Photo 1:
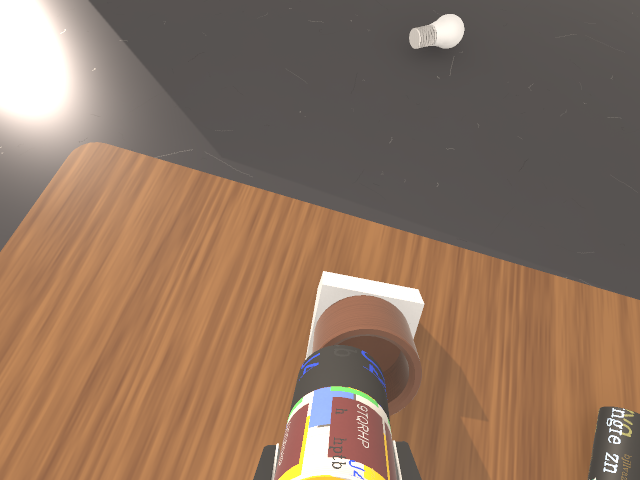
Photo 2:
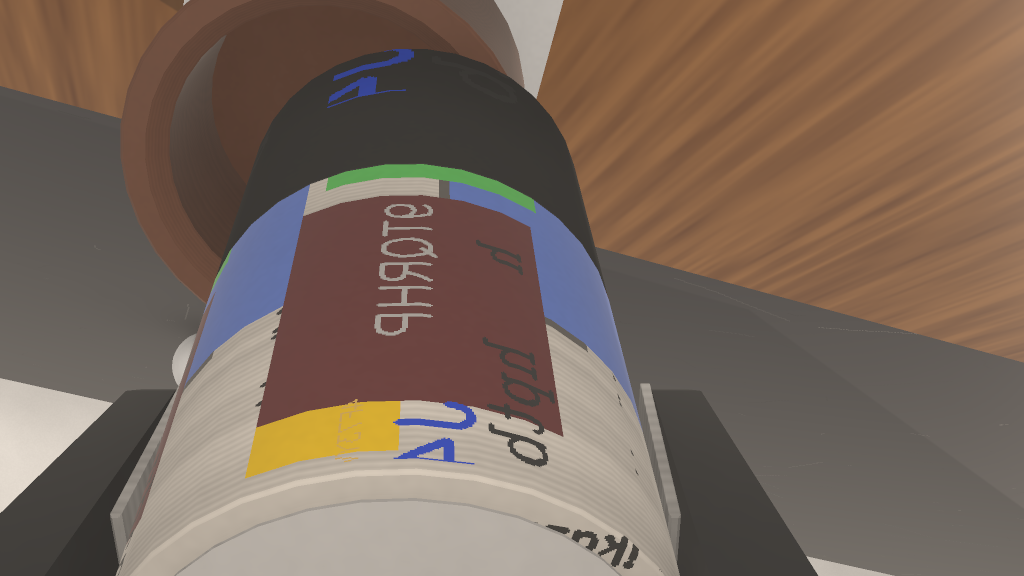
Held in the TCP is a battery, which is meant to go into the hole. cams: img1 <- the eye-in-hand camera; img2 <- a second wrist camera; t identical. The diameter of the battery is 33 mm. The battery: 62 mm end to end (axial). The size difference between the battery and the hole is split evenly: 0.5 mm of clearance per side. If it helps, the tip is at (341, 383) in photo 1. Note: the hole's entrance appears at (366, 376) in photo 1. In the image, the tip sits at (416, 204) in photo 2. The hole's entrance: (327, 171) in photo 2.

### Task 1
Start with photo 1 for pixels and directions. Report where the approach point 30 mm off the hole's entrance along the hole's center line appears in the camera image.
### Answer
(372, 435)
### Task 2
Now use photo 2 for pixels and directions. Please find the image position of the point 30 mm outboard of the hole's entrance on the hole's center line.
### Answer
(278, 300)
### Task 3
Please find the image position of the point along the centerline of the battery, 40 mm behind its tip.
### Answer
(408, 457)
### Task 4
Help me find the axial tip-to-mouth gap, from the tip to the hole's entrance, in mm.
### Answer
5.8 mm
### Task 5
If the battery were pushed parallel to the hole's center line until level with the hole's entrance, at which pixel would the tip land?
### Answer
(419, 183)
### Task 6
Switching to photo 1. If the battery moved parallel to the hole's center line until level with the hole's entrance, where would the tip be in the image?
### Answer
(340, 374)
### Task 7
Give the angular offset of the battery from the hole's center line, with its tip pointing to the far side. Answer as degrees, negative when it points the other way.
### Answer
5
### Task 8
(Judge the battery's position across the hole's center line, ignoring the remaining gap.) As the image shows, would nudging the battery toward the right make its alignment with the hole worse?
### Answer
No
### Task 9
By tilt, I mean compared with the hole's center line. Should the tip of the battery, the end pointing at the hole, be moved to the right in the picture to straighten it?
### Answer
No
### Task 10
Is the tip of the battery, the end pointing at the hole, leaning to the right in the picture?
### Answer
Yes
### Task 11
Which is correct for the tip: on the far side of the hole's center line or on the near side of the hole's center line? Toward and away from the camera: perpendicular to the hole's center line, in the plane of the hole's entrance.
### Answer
near side
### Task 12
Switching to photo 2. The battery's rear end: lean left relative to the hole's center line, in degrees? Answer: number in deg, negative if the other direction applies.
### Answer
-4
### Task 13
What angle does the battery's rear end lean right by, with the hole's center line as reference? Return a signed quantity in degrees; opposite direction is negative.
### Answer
4
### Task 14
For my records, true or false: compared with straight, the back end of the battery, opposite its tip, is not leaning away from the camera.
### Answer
False
